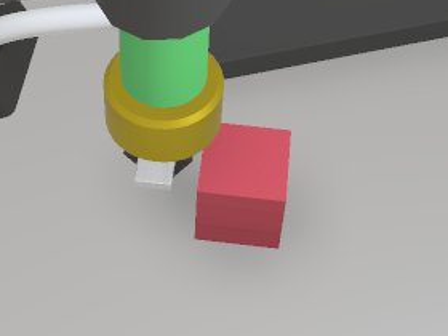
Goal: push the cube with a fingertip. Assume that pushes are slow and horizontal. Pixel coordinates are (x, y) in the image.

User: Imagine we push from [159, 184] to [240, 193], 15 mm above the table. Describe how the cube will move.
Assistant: It slides along with almost no turn.
